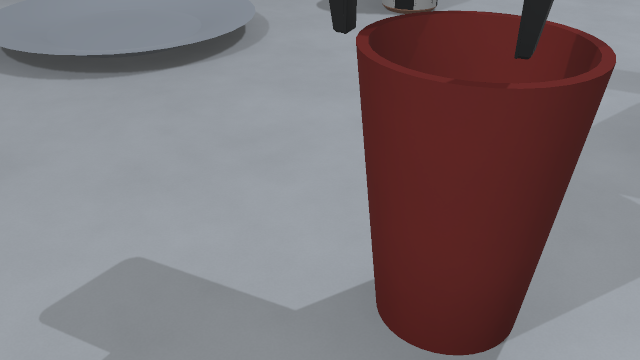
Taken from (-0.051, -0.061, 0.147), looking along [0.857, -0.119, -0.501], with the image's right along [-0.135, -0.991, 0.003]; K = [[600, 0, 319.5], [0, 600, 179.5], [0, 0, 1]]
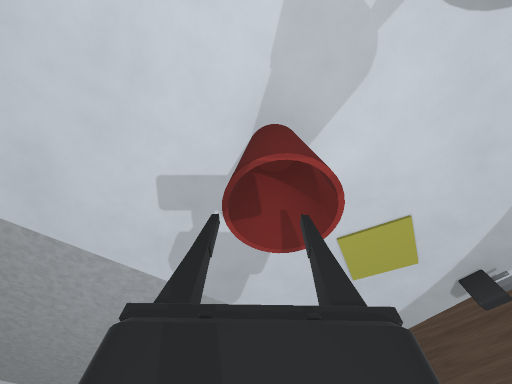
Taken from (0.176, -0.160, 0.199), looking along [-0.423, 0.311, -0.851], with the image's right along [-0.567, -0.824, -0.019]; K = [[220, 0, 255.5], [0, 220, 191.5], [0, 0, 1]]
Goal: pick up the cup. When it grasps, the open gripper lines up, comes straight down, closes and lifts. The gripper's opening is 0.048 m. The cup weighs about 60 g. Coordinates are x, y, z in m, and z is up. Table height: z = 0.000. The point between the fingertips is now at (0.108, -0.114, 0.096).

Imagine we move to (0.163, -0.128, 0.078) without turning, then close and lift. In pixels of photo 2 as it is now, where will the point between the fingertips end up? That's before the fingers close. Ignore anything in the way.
(226, 119)

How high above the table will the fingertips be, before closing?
0.078 m

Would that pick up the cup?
No.

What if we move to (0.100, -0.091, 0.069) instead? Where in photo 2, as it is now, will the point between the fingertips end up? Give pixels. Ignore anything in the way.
(241, 216)

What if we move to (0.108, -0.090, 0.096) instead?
(228, 235)

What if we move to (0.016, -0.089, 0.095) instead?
(299, 306)

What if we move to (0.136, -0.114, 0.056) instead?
(237, 155)

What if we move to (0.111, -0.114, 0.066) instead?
(258, 188)

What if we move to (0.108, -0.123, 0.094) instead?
(273, 209)

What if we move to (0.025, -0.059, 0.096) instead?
(261, 313)

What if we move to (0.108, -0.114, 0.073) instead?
(260, 196)
